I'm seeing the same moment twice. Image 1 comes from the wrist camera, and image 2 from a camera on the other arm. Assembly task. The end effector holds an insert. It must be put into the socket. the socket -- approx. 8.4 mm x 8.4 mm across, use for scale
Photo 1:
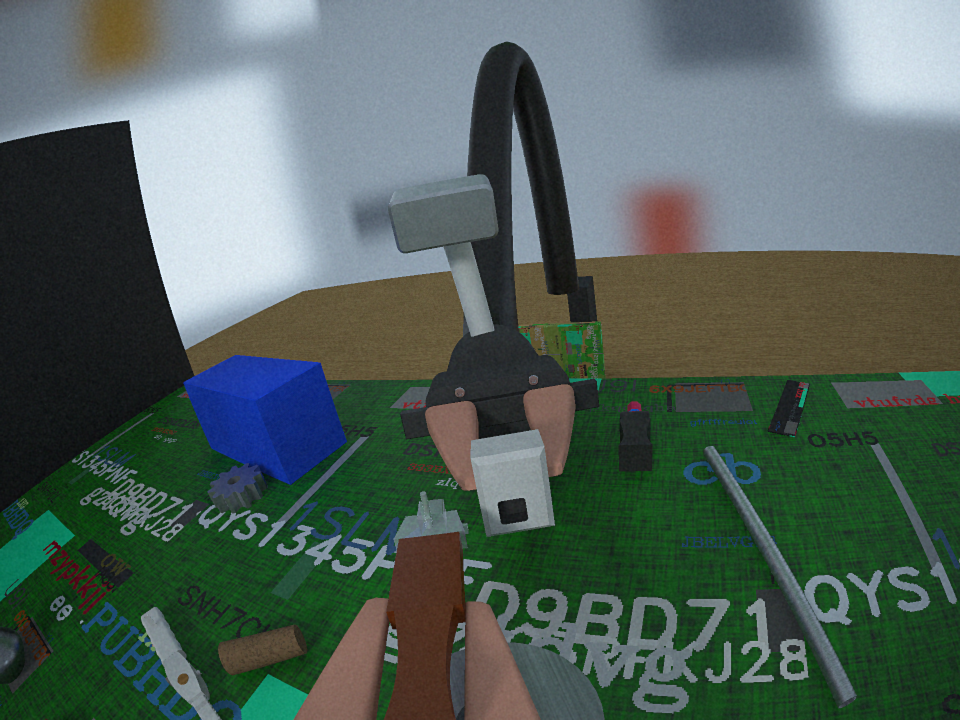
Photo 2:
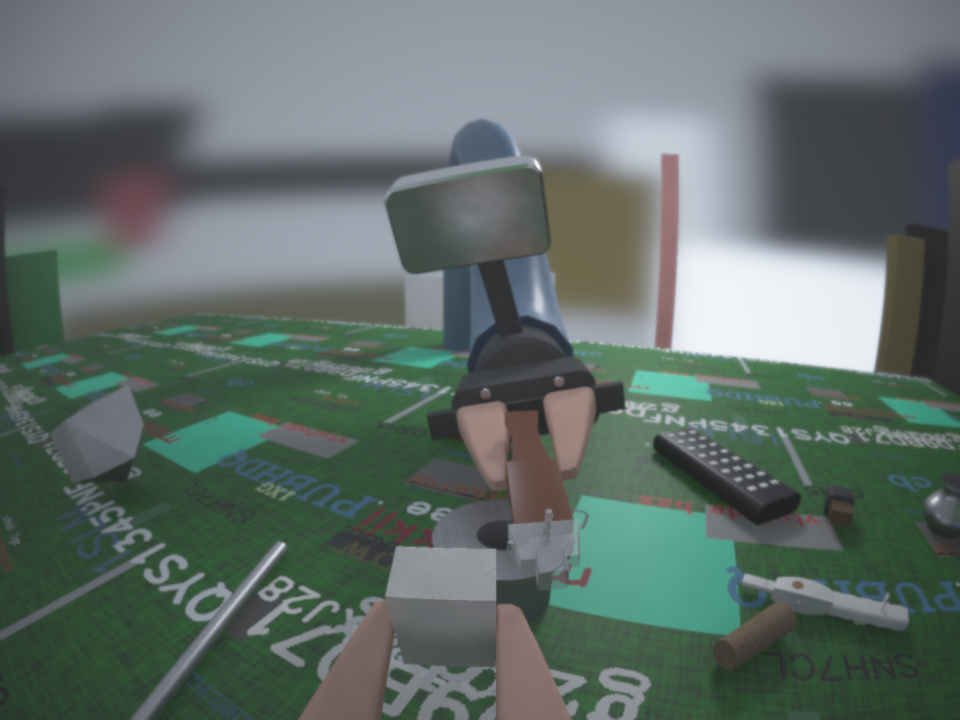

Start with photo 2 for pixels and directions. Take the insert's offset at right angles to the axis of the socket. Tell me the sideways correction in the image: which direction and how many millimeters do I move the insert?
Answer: Left, 24 mm
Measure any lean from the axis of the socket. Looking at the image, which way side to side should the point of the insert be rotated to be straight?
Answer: Left
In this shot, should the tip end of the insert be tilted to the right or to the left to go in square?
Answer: It should be tilted to the left.
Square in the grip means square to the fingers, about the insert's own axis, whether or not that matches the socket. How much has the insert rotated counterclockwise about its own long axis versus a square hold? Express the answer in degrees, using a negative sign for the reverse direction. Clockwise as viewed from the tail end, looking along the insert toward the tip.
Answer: 9
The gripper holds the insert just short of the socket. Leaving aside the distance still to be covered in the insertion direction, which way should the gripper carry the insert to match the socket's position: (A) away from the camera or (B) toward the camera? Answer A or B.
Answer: A
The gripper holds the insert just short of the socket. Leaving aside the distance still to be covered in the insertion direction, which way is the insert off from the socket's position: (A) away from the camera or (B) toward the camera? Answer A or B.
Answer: B
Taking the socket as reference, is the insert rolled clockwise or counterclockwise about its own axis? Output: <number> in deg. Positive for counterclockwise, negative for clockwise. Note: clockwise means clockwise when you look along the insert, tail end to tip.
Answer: -2
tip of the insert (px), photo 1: (433, 510)
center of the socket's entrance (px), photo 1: (513, 511)
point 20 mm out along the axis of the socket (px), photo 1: (518, 549)
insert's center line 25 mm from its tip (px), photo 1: (429, 558)
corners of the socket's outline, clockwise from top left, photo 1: (496, 501), (525, 497), (528, 520), (501, 525)
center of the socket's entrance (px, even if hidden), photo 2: (456, 594)
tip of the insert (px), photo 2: (553, 580)
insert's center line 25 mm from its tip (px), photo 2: (540, 513)
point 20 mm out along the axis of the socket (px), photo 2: (460, 538)
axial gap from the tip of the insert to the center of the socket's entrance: 0 mm
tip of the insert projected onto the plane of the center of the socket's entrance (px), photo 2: (553, 581)
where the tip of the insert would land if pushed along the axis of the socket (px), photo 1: (433, 509)
